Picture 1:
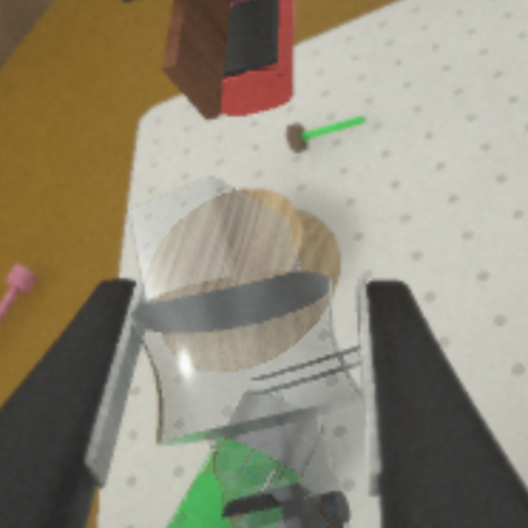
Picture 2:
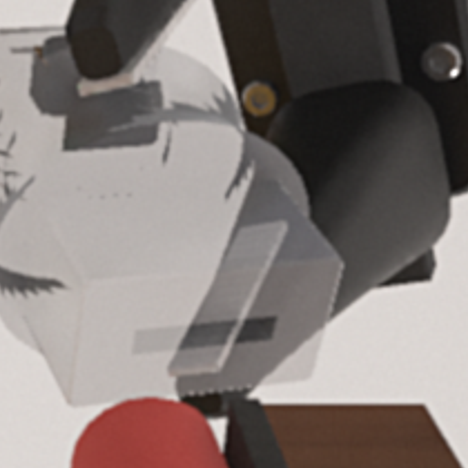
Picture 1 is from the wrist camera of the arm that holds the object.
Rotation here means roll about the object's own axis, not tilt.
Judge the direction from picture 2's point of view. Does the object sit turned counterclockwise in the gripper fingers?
No
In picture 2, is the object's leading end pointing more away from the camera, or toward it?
Toward
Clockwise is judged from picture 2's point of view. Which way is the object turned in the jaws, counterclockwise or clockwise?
Clockwise
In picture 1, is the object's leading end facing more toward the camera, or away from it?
Away
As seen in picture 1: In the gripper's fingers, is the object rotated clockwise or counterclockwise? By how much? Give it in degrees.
Counterclockwise, 21 degrees
